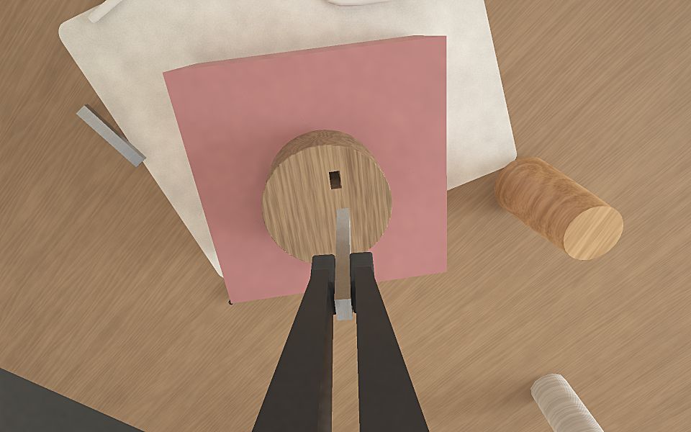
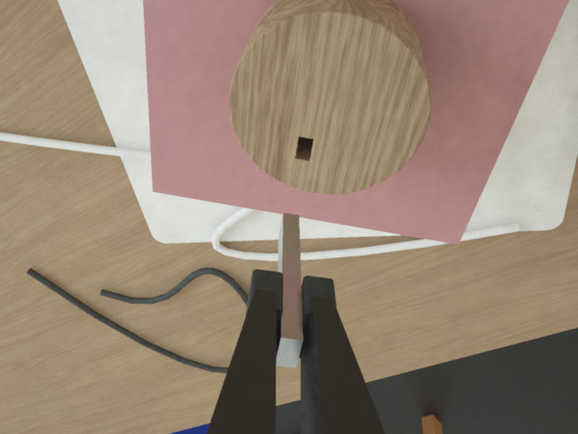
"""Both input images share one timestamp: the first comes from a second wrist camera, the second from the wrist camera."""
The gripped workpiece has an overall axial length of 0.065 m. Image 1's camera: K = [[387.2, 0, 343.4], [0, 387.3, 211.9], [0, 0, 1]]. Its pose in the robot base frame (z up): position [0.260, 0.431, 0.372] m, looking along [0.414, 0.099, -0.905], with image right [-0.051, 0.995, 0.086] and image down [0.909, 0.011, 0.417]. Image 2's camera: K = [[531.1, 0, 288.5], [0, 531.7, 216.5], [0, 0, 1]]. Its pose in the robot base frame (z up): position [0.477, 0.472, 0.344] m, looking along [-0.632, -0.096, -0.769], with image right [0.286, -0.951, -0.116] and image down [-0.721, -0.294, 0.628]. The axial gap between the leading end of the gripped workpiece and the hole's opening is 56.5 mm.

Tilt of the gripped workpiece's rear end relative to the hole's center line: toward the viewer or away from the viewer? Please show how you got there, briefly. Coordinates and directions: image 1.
If it were straight, the gripped workpiece would be seen about 26° from end-on
It's seen about 33° from end-on
Its rear end leans 33 - 26 = 7° away from the viewer, so its leading end points toward the viewer
So: away
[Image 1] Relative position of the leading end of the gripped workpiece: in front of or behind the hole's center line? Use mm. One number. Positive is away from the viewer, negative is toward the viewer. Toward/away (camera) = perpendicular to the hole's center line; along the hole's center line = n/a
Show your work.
Image 1: leading end at (343, 217), hole at (335, 180)
Image 2: leading end at (288, 226), hole at (304, 149)
Let g be the gap along the axis, d the offset away from image 1's camera, and s the offset to the right in image 1
s ≈ 0.7 mm
In image 1 it looks 20.0 mm out along the axis: 0.35 g + 0.94 d = 20.0
In image 2 it looks 29.8 mm out along the axis: 0.53 g - 0.84 d + 0.05 s = 29.8
Solving: g = 56.5 mm, d = 0.2 mm
So: 0.2
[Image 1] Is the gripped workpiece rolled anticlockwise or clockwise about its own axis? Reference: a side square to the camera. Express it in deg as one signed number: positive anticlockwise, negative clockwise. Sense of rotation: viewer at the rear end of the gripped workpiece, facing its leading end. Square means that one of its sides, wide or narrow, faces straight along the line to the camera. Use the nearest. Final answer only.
5
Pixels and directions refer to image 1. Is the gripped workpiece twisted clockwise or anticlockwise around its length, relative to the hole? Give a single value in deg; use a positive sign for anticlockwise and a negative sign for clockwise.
-2
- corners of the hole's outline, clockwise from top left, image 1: (328, 172), (339, 170), (341, 188), (331, 189)
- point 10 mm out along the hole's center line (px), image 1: (336, 185)
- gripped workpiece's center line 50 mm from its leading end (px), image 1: (343, 283)
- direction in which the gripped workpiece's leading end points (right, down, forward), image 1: [0.00, -0.54, 0.84]
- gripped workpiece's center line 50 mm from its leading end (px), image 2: (288, 317)
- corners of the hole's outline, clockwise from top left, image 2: (298, 136), (313, 139), (309, 161), (295, 158)
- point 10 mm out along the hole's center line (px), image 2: (302, 160)
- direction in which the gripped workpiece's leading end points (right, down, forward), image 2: [0.00, -0.54, 0.84]
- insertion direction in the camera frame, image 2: [0.12, -0.63, 0.77]
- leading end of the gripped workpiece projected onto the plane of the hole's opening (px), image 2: (302, 148)
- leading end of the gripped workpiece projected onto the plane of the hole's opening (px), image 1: (336, 180)
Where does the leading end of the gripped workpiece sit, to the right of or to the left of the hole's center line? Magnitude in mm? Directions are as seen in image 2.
left, 0.7 mm
